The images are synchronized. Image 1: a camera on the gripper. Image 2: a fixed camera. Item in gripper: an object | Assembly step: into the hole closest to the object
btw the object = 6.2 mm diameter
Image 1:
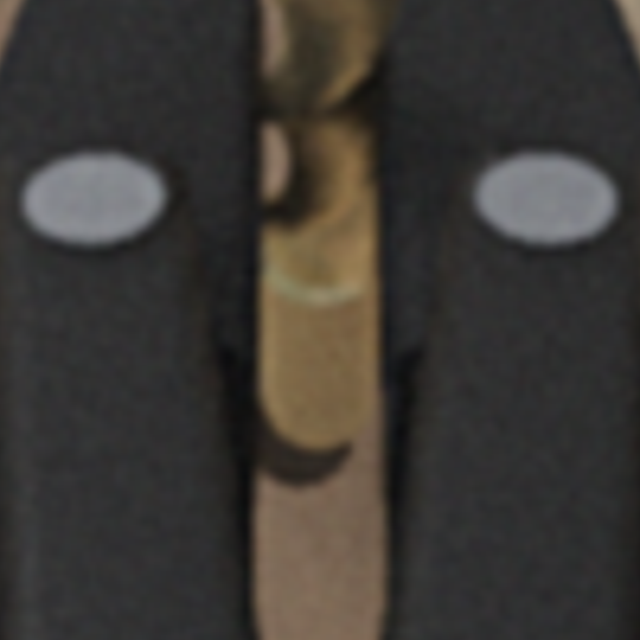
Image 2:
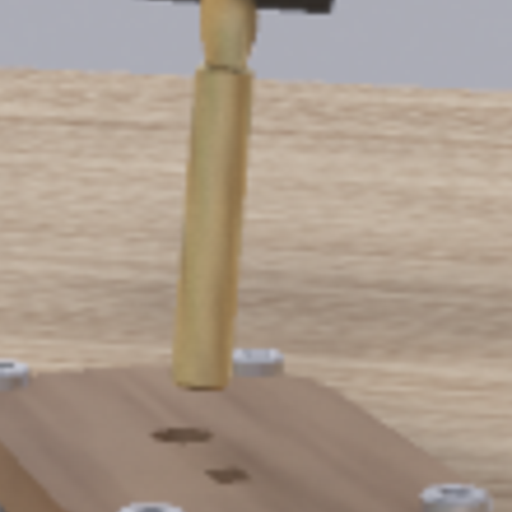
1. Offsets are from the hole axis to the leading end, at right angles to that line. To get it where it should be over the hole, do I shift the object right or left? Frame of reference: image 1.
left
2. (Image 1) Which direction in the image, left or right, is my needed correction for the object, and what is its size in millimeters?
Left, 1.4 mm
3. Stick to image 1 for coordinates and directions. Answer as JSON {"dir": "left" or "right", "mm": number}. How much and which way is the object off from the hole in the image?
{"dir": "right", "mm": 1.4}
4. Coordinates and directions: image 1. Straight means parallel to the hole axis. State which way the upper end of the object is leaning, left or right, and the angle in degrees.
Right, 2.8 degrees
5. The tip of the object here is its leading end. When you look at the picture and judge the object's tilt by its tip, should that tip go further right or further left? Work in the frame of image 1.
The tip should go further right.
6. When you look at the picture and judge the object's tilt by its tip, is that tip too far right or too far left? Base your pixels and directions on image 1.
The tip is too far left.
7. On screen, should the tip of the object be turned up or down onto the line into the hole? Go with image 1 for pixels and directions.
up
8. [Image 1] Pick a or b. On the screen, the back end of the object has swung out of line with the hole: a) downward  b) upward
b
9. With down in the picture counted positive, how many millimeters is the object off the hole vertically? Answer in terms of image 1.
-1.3 mm
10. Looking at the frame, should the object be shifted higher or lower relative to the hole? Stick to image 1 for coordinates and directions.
Lower
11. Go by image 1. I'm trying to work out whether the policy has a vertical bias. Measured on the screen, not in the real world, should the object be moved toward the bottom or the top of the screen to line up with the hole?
Bottom
